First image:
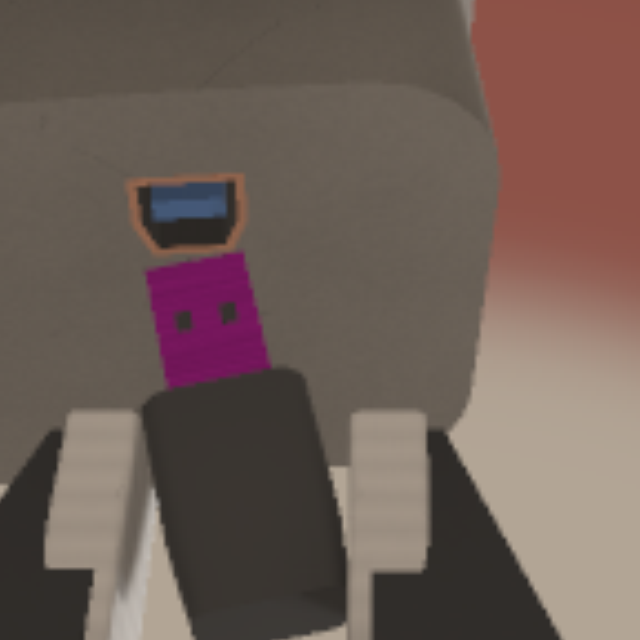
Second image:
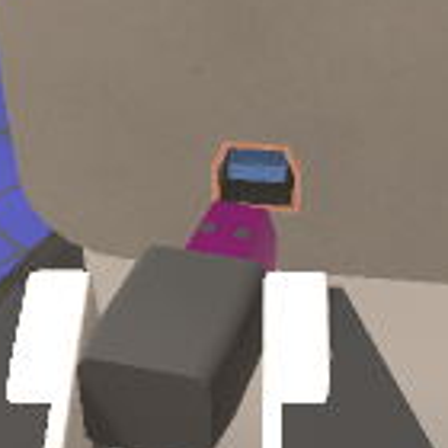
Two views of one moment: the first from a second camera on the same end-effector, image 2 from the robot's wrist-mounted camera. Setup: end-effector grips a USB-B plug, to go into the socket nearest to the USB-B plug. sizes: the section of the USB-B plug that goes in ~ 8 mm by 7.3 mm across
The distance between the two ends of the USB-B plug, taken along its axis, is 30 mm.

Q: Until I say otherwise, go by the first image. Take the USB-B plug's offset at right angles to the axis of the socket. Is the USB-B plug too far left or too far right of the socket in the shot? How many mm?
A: Right, 1 mm

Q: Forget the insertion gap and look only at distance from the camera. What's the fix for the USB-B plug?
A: Move it away from the camera.

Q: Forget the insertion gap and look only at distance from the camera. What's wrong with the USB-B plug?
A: Too close to the camera.

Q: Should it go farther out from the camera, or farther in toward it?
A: Farther out from the camera, 1 mm.

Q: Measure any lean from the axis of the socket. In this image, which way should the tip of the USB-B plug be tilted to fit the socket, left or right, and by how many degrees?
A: Right, 10 degrees

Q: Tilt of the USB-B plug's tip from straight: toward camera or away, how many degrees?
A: Toward, 8°

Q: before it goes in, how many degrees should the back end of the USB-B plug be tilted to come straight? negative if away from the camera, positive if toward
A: +8°
